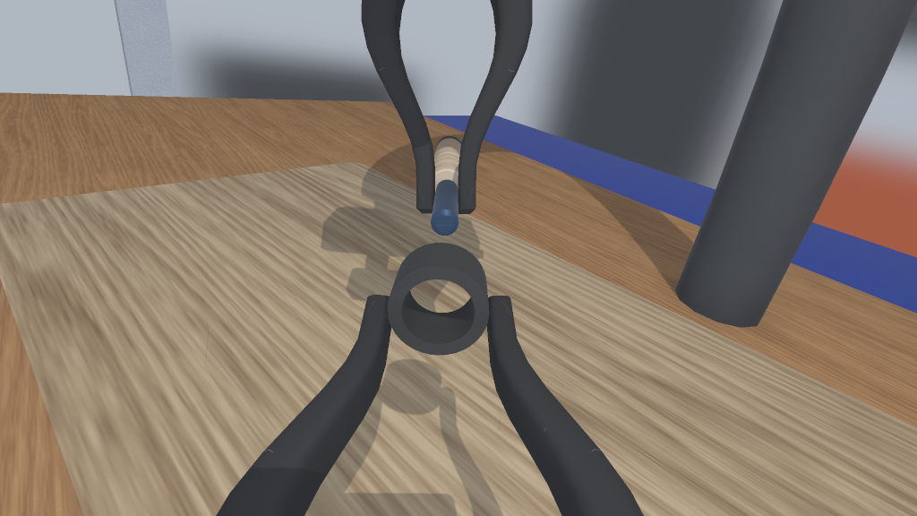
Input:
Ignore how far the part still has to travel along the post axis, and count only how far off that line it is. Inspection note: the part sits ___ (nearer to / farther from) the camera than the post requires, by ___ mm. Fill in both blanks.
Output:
Farther from, 16.9 mm
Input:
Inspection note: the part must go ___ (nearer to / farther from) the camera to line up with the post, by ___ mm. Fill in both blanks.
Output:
Nearer to, 16.9 mm
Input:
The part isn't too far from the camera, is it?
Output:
Yes, it is.
